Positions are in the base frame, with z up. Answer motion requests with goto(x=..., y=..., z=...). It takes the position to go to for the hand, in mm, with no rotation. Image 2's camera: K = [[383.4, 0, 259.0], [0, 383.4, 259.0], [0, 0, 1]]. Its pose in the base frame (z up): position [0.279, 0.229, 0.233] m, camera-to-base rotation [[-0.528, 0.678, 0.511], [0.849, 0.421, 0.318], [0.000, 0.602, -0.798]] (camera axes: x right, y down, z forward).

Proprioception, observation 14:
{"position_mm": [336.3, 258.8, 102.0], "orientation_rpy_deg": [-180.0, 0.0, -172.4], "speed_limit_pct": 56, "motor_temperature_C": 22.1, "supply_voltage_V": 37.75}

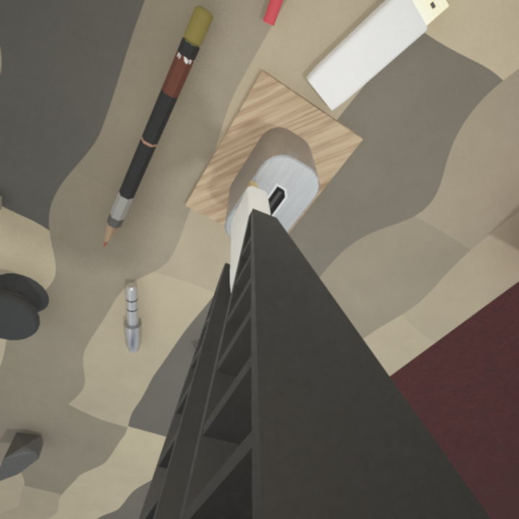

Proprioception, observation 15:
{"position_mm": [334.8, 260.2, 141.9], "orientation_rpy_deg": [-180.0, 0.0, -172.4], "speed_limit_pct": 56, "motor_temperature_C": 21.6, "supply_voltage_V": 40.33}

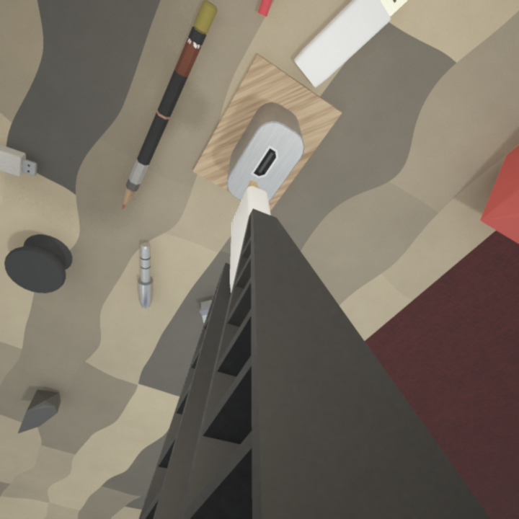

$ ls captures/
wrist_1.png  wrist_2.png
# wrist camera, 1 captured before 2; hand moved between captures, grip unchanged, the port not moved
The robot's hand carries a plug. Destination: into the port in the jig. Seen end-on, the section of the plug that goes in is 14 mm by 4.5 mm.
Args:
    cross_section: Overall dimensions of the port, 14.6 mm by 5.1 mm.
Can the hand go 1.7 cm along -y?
goto(x=334.8, y=243.2, z=141.9)
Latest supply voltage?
40.33 V
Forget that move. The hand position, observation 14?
[336.3, 258.8, 102.0]
